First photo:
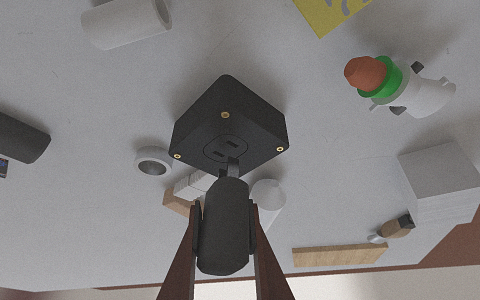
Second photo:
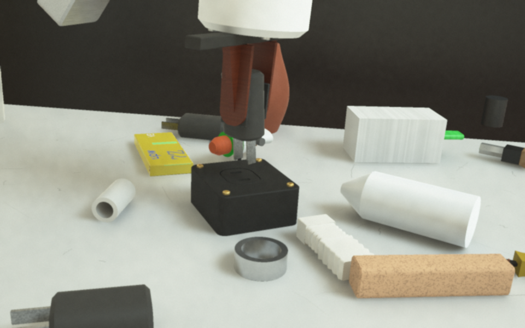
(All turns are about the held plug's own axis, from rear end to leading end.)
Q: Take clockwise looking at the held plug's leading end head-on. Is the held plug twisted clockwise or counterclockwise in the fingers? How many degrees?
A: 24° counterclockwise
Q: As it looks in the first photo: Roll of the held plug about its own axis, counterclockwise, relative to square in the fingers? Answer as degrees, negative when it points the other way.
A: -24
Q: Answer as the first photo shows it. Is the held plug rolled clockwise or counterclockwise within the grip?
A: clockwise
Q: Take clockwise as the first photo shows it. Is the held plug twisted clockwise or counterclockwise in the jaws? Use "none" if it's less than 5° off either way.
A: clockwise
